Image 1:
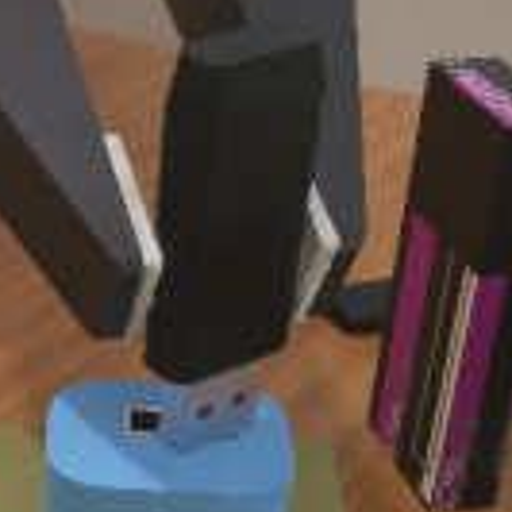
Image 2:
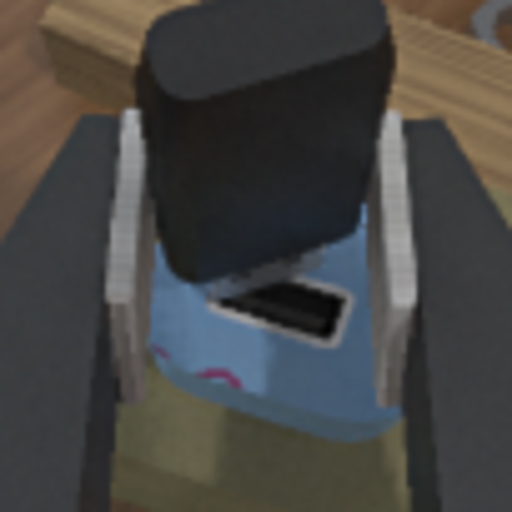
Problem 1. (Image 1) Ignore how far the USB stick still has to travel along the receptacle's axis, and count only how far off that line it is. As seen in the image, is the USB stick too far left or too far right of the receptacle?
Too far right
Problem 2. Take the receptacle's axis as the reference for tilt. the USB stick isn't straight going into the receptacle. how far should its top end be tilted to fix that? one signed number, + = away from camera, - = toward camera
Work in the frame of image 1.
+2.6°
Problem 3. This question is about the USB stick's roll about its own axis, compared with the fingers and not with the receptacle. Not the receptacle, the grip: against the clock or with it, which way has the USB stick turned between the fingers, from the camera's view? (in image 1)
against
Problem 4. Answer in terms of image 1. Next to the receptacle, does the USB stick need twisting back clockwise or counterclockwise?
clockwise
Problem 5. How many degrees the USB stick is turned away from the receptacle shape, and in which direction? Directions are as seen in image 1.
37.5° counterclockwise
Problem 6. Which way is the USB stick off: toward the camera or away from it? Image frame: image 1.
Toward the camera, 2.5 mm.
